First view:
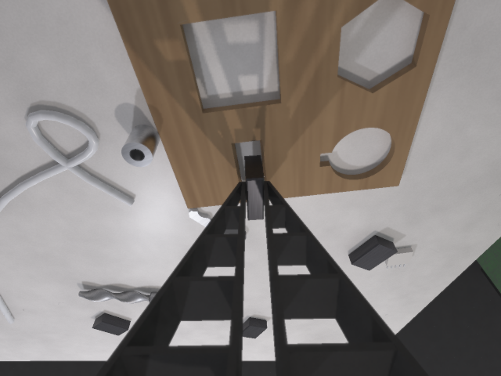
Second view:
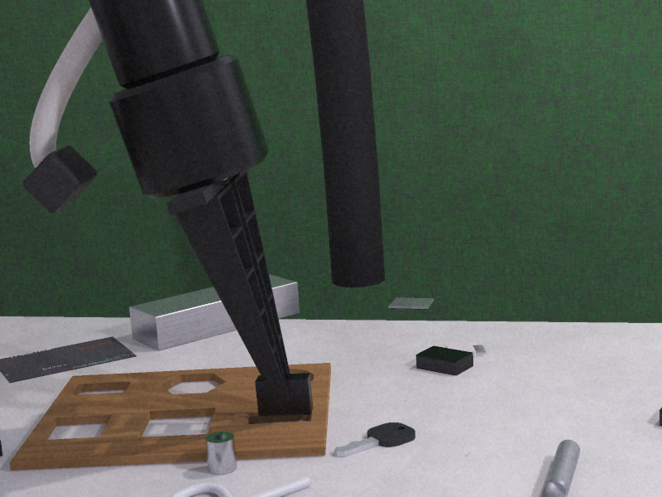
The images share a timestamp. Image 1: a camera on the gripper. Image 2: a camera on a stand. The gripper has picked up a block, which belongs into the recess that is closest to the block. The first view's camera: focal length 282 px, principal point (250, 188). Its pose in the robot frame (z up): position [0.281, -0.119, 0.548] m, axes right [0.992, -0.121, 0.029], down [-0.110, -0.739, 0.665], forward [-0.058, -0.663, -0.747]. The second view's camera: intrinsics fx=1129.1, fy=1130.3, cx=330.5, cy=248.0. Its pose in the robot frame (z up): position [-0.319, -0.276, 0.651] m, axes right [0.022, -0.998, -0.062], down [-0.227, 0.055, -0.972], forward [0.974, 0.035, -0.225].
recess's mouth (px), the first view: (250, 168)
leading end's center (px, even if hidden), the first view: (252, 176)
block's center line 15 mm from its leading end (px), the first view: (254, 192)
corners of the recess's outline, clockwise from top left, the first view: (233, 144), (259, 141), (265, 189), (242, 191)
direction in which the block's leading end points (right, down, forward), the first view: [-0.05, -0.64, 0.77]
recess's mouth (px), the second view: (278, 417)
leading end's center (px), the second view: (286, 413)
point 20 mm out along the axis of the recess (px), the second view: (275, 383)
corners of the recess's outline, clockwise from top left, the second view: (248, 413), (309, 410), (308, 420), (246, 423)
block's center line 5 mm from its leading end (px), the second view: (285, 404)
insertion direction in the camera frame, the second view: [0.06, 0.97, 0.23]
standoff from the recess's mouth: 1.7 mm
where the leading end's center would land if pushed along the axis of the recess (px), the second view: (286, 416)
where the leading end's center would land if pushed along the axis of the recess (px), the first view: (252, 174)
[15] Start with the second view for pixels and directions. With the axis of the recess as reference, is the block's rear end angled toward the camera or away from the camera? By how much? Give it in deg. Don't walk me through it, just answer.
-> 2 degrees away
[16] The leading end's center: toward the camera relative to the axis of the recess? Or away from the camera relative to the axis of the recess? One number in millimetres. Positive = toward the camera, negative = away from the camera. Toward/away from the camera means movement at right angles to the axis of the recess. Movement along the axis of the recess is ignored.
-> -0.3
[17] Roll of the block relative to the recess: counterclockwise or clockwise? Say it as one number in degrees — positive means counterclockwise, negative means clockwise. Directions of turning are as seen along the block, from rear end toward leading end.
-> -6
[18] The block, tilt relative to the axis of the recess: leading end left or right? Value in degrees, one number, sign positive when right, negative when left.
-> +1
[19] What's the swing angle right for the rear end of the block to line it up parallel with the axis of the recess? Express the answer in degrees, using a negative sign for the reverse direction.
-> +1
